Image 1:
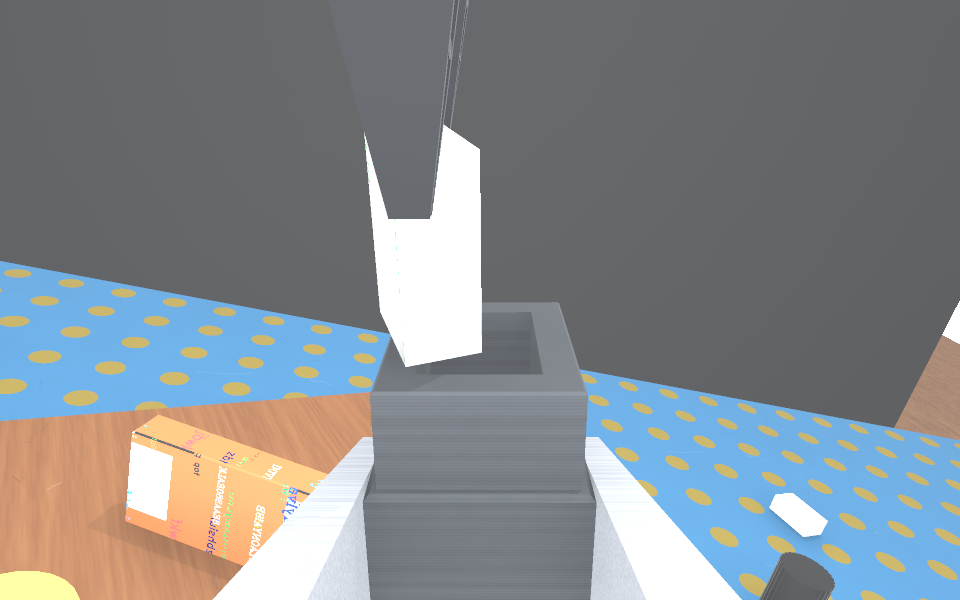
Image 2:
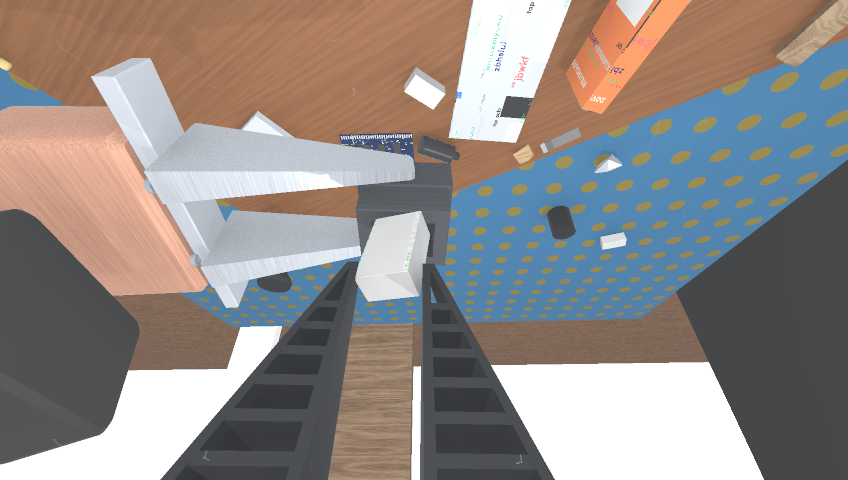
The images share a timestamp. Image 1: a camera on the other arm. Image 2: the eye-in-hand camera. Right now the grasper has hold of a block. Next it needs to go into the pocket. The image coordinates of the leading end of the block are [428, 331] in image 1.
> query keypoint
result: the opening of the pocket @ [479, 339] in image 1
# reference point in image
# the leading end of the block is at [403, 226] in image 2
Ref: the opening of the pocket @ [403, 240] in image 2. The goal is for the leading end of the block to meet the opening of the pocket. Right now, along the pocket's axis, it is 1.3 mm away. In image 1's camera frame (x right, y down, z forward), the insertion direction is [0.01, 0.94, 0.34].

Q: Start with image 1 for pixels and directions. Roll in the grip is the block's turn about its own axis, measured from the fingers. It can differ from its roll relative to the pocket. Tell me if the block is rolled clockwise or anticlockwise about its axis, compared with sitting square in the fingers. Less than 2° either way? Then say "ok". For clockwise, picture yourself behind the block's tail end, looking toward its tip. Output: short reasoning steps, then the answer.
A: Across its tip, its midline runs from [391, 338] to [463, 325]
Square in the fingers, that would run from [391, 331] to [464, 331]
So it's rolled about 20° anticlockwise
Final answer: anticlockwise
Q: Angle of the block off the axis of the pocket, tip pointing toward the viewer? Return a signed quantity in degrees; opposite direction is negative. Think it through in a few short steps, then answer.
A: Tip at [428, 331]
10 mm back along its center line: [424, 266]
If it were straight, that would be at [425, 263]
The difference has a component of 2.6 px toward the viewer
At about 2.16 px/mm, that's 2.6 / 2.16 = 1.2 mm
Its tail end leans asin(1.2 / 10) = 7° that way, so its tip points away from the viewer
Final answer: -7
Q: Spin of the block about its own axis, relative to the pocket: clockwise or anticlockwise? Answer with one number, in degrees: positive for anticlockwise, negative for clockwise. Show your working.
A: Across its tip, its midline runs from [391, 338] to [463, 325]
Matched to the pocket, that would run from [391, 331] to [464, 331]
So it's rolled about 20° anticlockwise
Final answer: 20
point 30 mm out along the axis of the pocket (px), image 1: [477, 118]
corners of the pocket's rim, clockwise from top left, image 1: [429, 312], [531, 312], [542, 374], [415, 374]
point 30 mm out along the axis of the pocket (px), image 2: [398, 309]
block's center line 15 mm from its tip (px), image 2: [394, 257]
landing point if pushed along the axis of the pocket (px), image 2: [403, 224]
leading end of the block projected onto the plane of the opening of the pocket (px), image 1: [428, 340]
